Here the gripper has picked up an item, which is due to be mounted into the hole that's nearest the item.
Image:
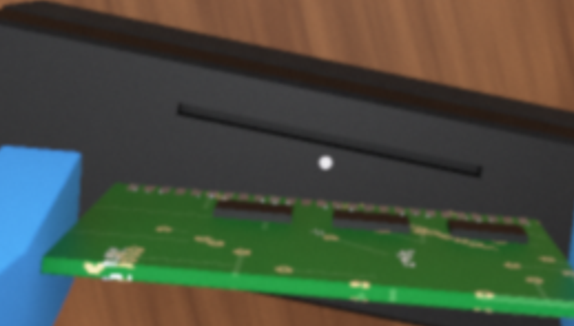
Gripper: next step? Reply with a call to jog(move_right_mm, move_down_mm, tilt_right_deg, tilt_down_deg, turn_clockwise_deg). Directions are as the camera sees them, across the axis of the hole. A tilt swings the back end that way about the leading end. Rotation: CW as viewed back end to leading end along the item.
jog(0.0, 0.1, 0, 0, 7)
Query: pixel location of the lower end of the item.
(326, 207)
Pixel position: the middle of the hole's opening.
(330, 140)
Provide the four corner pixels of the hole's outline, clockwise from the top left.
(180, 103), (481, 166), (479, 178), (177, 115)
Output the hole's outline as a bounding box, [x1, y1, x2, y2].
[177, 103, 481, 178]
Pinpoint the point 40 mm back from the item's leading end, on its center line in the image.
(322, 283)
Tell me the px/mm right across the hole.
5.6
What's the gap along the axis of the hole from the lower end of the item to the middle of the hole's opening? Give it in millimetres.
Can't tell exactly when looking along the axis: roughly 59 to 84 mm. A side view would help.
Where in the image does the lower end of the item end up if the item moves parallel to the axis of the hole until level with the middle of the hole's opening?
(330, 139)
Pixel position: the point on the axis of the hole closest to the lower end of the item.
(326, 208)
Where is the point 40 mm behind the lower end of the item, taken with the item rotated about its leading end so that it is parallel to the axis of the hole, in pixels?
(322, 283)
